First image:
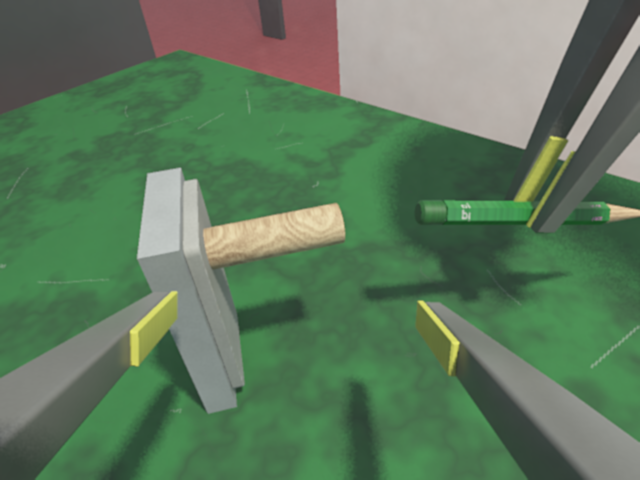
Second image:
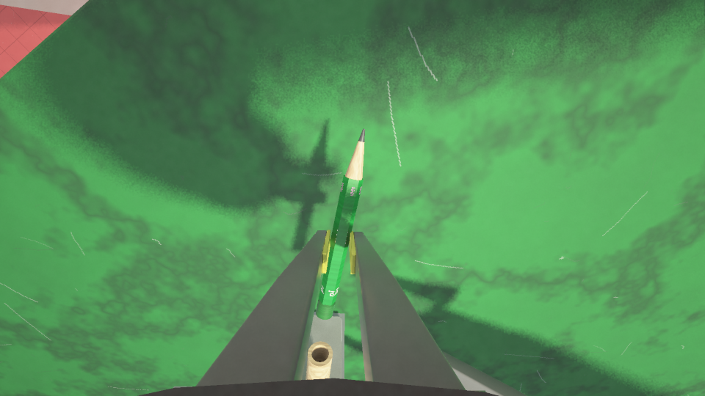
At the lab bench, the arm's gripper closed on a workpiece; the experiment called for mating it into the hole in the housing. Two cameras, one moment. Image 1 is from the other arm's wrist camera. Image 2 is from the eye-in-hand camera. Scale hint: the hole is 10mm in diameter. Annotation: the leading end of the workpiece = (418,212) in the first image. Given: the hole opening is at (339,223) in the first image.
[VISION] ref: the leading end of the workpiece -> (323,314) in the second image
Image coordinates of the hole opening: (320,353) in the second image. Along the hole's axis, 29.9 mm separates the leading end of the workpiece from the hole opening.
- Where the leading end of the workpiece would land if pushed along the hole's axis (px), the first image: (339,228)
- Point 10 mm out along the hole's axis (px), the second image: (321,342)
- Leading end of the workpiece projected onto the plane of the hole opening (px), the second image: (320,348)
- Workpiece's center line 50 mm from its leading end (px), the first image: (540,213)
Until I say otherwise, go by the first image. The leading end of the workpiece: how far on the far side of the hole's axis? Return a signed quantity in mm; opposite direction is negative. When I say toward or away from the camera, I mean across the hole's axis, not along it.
1.9
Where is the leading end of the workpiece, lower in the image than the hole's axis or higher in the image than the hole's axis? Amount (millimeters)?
Lower, 1.9 mm
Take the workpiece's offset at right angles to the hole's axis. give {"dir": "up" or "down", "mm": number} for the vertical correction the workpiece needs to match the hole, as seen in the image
{"dir": "up", "mm": 1.9}
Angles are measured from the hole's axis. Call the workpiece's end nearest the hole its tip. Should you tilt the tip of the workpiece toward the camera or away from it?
away
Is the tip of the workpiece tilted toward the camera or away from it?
toward
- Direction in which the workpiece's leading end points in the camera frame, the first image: [-0.99, 0.01, -0.16]
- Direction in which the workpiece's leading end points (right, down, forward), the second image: [-0.21, 0.93, 0.30]
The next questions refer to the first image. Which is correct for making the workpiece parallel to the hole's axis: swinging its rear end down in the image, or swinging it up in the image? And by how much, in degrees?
Up, 11°
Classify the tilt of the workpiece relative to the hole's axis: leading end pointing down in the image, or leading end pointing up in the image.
Up
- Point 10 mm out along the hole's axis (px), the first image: (366,217)
